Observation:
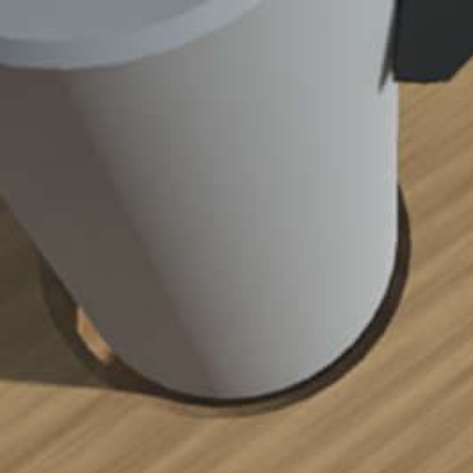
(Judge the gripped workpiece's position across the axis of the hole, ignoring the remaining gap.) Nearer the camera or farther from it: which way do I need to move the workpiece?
Farther from it.

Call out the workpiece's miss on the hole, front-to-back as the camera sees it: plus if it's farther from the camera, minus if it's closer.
-1.0 mm

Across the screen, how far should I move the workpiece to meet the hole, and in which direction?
1.0 mm to the left

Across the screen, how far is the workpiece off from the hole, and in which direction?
1.0 mm to the right

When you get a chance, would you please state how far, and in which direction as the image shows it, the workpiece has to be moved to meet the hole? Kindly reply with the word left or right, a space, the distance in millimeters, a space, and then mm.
left 1.0 mm

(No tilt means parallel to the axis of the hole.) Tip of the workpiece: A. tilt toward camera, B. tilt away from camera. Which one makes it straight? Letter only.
A

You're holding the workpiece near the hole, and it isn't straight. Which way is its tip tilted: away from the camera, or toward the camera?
away

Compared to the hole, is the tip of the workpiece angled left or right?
Right.
